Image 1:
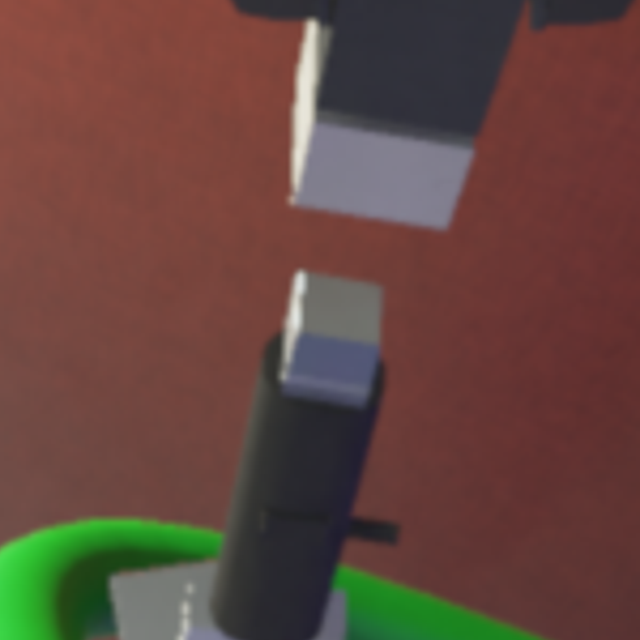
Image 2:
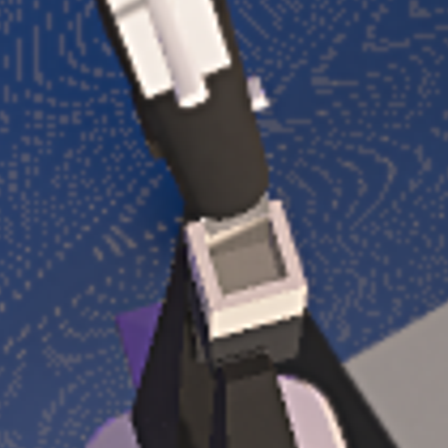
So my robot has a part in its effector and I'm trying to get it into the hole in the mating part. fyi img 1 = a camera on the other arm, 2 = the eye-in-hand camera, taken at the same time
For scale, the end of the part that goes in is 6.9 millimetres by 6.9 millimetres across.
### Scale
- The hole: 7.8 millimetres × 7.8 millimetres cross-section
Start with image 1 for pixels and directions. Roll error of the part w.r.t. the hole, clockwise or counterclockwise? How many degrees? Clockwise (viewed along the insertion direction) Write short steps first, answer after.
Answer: Across its leading end, its midline runs from [297, 300] to [381, 315]
Matched to the hole, that would run from [297, 301] to [381, 314]
So it's rolled about 2° counterclockwise
=> 2° counterclockwise
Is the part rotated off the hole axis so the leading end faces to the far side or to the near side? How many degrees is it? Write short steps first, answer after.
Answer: Leading end at [339, 308]
30 mm back along its center line: [284, 538]
If it were straight, that would be at [286, 497]
The difference has a component of 41.2 px to the near side
At about 9.1 px/mm, that's 41.2 / 9.1 = 4.5 mm
Its back end leans asin(4.5 / 30) = 9° that way, so its leading end points to the far side
=> 9° to the far side
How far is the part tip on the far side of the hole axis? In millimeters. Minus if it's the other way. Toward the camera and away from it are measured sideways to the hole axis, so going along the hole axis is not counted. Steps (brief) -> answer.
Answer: Image 1: leading end at [339, 308], hole at [372, 153]
Image 2: leading end at [230, 197], hole at [246, 255]
Let g be the gap along the axis, d the offset away from image 1's camera, and s the offset to the right in image 1
s ≈ 0.7 mm
In image 1 it looks 11.7 mm out along the axis: 0.67 g - 0.74 d = 11.7
In image 2 it looks 5.9 mm out along the axis: 0.39 g + 0.45 d + 0.8 s = 5.9
Solving: g = 15.6 mm, d = -1.7 mm
=> -1.7
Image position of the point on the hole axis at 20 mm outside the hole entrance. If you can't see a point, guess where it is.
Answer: [326, 322]
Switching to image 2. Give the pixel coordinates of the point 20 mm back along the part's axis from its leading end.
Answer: [200, 113]
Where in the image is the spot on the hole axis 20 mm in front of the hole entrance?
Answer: [249, 176]
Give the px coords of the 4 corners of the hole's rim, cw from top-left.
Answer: [203, 234], [270, 215], [289, 277], [221, 296]
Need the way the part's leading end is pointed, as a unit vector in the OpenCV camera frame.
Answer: [0.25, 0.15, 0.96]
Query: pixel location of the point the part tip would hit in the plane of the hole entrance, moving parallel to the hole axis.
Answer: [229, 257]
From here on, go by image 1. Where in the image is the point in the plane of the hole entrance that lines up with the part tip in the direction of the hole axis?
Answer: [376, 175]
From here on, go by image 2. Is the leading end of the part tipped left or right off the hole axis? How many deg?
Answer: 8° right
